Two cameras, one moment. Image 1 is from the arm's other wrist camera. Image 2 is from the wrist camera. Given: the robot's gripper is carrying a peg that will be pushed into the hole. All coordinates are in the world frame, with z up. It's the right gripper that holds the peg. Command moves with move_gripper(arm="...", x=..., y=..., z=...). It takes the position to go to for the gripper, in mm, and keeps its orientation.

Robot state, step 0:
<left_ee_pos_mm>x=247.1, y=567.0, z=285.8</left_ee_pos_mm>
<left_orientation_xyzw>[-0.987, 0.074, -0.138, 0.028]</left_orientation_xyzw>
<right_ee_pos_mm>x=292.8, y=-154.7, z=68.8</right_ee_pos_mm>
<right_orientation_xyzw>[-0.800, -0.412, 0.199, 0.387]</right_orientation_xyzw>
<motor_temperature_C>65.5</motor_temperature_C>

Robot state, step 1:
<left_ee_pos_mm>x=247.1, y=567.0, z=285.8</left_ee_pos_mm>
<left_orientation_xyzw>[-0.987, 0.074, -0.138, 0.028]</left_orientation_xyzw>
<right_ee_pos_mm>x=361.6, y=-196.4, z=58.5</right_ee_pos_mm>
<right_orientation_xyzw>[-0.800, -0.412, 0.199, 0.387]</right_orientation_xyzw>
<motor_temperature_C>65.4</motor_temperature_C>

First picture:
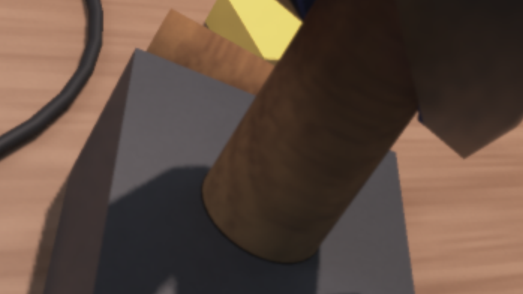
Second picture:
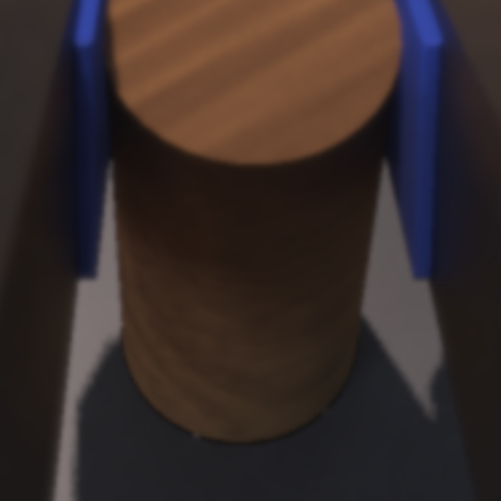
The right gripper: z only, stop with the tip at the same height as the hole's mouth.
move_gripper(arm="right", x=361.6, y=-196.4, z=58.3)
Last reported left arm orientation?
[-0.987, 0.074, -0.138, 0.028]
